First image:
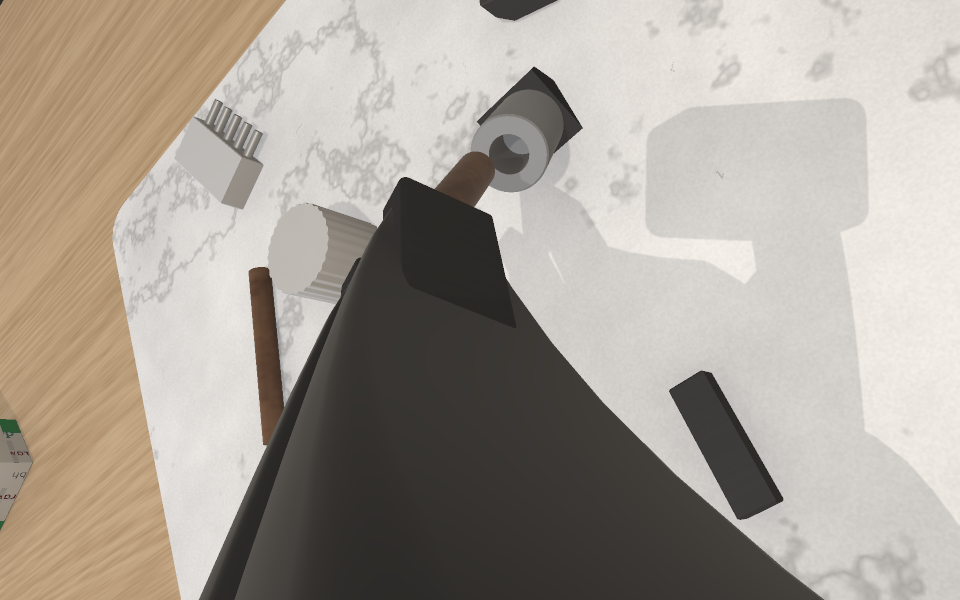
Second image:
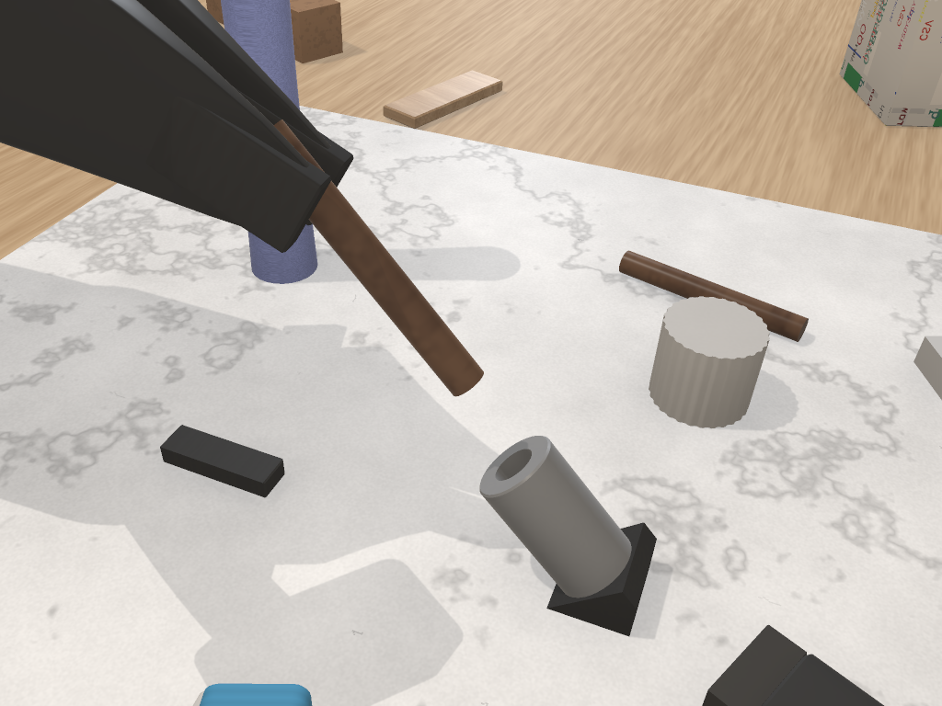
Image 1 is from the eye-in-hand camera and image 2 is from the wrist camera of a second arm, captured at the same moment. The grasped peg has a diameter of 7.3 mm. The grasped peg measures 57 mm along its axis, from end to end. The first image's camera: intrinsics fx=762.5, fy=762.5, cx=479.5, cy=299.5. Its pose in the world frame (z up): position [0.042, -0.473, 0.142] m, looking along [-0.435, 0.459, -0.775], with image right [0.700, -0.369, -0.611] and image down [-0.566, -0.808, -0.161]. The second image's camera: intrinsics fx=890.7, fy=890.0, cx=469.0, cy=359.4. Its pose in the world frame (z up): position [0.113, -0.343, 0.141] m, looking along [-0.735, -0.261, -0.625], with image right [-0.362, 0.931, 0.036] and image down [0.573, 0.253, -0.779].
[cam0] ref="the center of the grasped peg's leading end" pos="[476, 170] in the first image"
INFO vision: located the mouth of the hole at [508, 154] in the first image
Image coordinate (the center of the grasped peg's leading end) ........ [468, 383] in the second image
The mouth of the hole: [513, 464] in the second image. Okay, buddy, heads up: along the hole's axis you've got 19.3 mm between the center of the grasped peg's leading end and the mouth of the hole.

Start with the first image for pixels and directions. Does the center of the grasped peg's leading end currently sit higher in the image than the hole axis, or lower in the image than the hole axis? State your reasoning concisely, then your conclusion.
Leading end at [476, 170], hole at [508, 154]
Gap along the axis ≈ 19.3 mm
Pushed straight in, it lands at [495, 145]
Its miss has a component of 8.2 px up in the image
Scale that way ≈ 4.62 px/mm
Offset = 8.2 / 4.62 = 1.8 mm
Final answer: Higher
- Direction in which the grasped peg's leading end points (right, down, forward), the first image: [0.21, -0.42, 0.88]
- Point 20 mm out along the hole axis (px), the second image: [451, 388]
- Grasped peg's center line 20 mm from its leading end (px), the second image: [402, 301]
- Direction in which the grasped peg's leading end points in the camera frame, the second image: [0.60, 0.75, 0.29]
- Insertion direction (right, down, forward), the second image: [0.60, 0.75, 0.29]
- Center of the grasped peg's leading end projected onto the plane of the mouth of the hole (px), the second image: [527, 457]
